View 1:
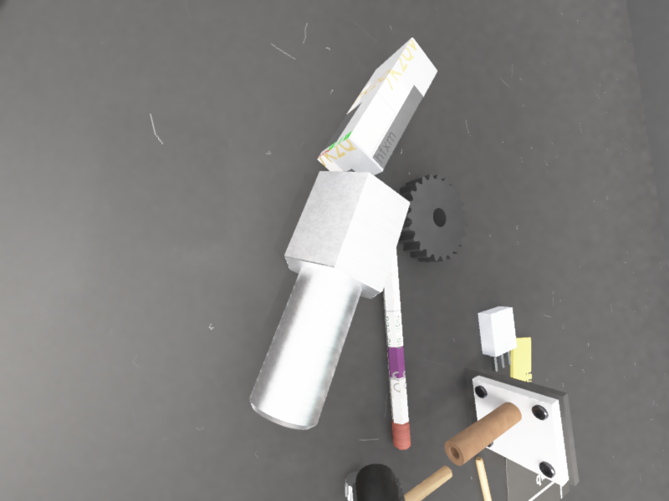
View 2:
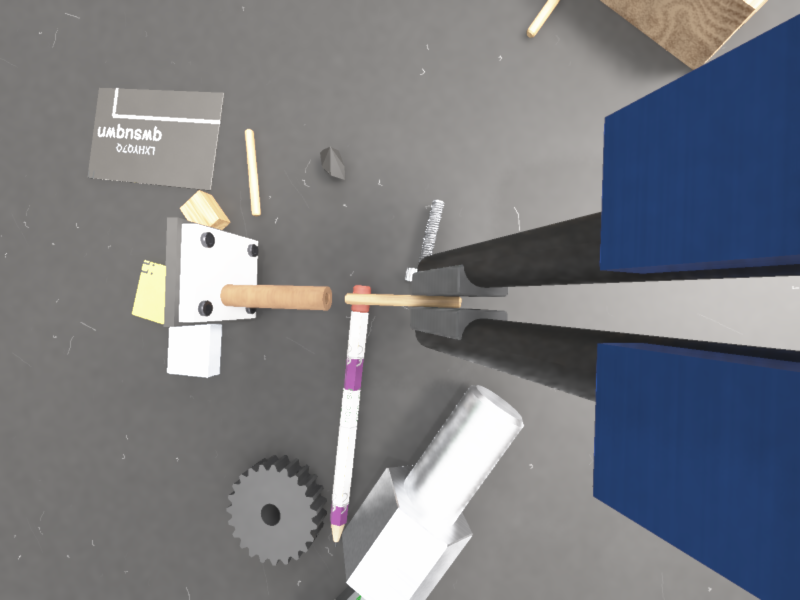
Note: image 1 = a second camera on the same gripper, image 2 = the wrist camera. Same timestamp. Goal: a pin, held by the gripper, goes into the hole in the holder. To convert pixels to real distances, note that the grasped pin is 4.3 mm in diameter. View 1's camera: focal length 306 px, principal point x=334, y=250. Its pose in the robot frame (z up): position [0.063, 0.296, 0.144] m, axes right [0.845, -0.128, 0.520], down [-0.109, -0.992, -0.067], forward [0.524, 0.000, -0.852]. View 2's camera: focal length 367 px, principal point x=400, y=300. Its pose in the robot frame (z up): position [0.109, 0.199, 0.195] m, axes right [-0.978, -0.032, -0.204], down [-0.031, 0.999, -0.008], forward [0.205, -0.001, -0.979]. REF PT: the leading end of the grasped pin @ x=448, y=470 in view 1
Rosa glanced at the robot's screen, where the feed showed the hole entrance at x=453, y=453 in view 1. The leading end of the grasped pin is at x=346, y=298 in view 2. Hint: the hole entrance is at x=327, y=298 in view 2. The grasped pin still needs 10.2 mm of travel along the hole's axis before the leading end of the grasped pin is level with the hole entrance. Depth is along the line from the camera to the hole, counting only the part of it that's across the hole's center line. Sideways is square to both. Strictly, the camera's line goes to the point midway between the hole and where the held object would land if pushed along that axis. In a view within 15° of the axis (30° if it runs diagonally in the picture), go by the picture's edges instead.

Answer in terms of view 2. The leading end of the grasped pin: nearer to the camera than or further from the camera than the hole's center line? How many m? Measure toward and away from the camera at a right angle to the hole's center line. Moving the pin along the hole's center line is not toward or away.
nearer, 0.0051 m
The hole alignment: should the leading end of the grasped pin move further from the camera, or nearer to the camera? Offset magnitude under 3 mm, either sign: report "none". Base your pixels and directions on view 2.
further
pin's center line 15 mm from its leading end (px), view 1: x=423, y=489
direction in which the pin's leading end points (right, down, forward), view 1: [0.84, -0.11, 0.52]
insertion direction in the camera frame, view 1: [0.84, -0.11, 0.52]
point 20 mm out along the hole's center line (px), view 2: x=372, y=299
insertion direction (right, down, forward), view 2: [-0.98, -0.03, 0.20]
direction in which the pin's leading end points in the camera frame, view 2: [-0.98, -0.03, 0.20]
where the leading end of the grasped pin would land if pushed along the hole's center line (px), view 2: x=322, y=297
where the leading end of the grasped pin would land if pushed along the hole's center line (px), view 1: x=464, y=459
